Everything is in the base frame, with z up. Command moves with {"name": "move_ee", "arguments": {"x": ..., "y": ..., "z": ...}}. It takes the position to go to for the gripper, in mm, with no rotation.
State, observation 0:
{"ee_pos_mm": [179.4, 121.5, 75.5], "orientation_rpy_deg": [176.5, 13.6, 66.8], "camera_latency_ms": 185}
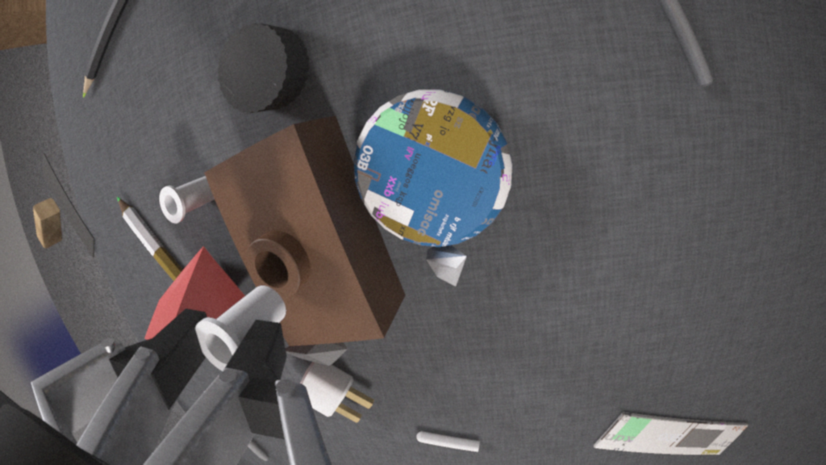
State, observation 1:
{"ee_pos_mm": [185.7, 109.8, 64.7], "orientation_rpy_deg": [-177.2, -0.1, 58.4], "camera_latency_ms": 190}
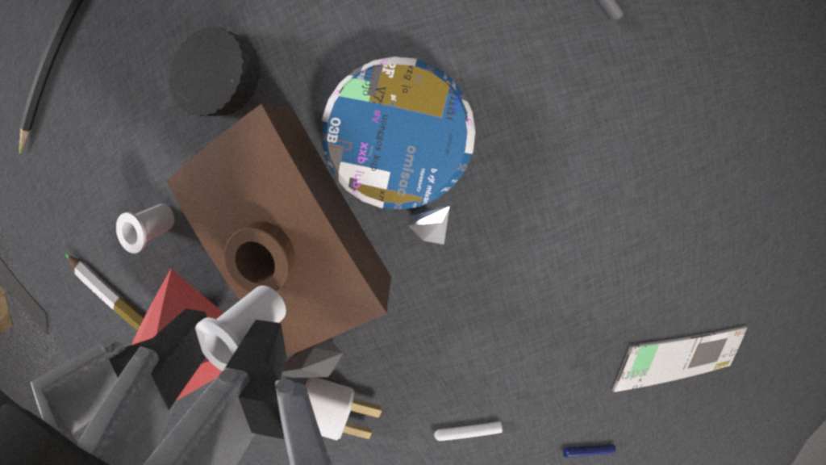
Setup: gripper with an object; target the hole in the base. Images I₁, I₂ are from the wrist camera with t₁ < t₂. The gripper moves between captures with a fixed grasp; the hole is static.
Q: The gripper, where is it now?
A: [185.7, 109.8, 64.7]
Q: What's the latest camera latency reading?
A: 190 ms
